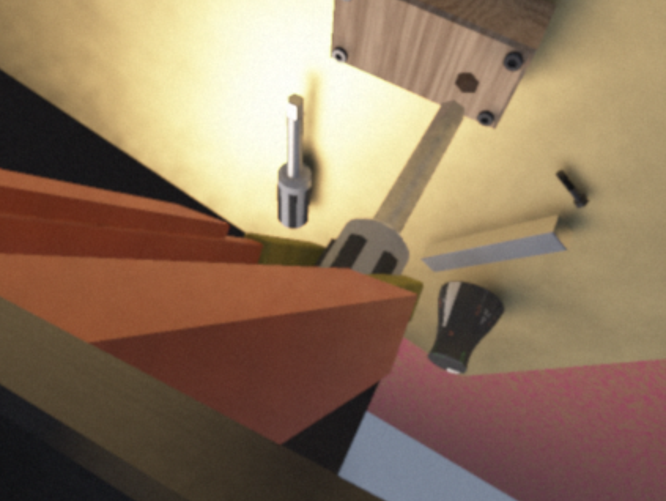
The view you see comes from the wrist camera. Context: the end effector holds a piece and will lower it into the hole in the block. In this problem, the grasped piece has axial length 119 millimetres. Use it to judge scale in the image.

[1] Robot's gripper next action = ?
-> Tilt the piece's back end 2.3° to the right and 2.9° away from the viewer, pivoting on its tip. Roll it 14.9° clockwise, as seen from its back end. Move the piece 1.4 mm away from the viewer. Then slide it straight in.

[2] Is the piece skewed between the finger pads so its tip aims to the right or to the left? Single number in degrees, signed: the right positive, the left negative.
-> -1.0
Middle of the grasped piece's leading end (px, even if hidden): (453, 110)
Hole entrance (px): (466, 82)
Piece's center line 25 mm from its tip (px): (426, 156)
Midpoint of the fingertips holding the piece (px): (358, 280)
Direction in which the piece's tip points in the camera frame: [0.44, -0.78, 0.44]

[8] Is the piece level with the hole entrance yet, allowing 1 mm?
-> No
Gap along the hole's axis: 16.6 mm
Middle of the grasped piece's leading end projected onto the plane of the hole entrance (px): (468, 80)
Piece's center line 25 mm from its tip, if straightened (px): (428, 160)
